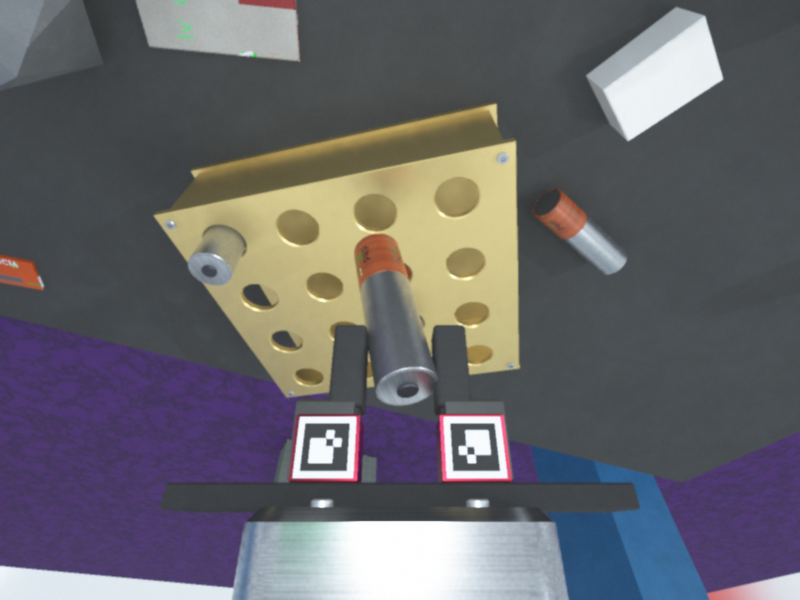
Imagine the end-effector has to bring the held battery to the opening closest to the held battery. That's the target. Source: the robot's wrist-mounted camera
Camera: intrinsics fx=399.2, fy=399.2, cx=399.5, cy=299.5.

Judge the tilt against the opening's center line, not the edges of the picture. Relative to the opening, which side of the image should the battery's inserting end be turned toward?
Right
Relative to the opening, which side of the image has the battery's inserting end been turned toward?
Left
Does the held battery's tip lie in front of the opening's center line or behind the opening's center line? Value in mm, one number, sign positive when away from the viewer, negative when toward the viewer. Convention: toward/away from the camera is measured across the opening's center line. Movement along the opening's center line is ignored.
+1
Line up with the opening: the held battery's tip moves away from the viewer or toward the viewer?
toward
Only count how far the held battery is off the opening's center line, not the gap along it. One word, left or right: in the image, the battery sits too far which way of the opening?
right
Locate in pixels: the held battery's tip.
(376, 252)
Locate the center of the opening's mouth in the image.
(375, 214)
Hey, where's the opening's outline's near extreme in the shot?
(376, 195)
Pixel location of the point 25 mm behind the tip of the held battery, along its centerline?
(386, 294)
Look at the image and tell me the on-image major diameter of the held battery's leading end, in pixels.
46
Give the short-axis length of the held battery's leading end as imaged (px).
37
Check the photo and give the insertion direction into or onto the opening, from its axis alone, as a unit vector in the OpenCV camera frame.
[0.00, -0.69, 0.73]
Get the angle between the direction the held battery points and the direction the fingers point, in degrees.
19.1
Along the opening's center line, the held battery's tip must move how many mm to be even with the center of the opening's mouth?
27 mm
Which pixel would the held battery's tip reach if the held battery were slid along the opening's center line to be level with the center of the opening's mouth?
(379, 216)
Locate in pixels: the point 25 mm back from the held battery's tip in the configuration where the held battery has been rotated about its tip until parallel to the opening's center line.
(373, 294)
